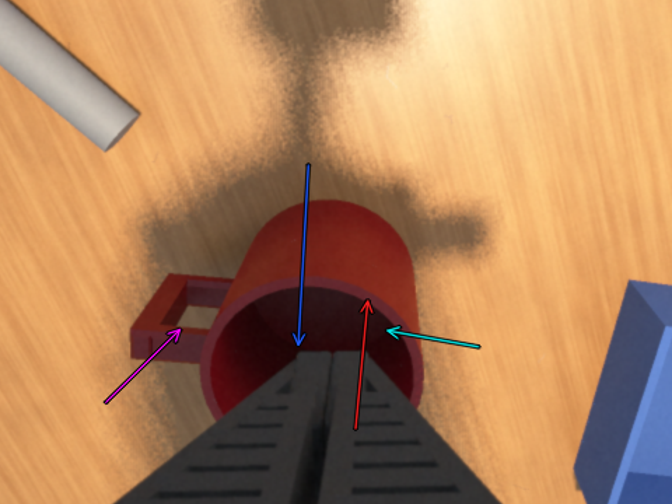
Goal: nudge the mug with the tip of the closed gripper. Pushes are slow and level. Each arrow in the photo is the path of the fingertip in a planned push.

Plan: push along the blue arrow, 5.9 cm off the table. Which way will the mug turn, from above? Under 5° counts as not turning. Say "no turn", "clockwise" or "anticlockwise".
no turn
